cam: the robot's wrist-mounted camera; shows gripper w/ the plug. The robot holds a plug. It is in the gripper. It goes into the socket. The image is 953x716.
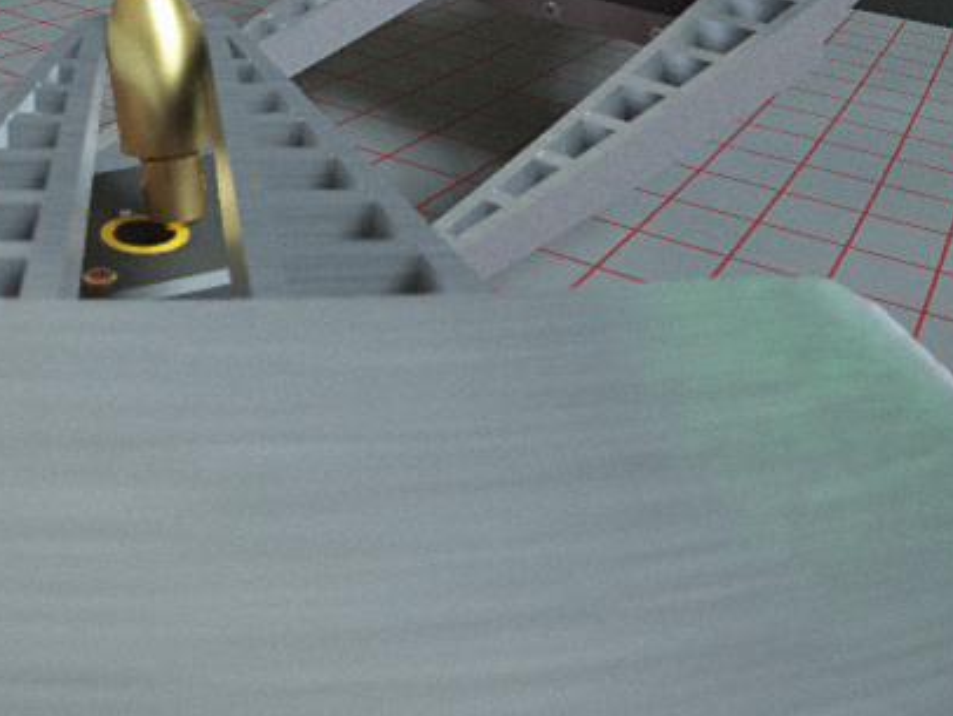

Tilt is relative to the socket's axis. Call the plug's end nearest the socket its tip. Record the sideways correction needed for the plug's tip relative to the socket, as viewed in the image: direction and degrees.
Left, 8°
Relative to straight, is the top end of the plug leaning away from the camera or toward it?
It leans 9 degrees away from the camera.
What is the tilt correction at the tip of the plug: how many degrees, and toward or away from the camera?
9° away from the camera
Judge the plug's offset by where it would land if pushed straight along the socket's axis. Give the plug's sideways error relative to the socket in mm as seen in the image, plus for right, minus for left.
+6 mm
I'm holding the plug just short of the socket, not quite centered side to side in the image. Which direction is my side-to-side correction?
Leftward.
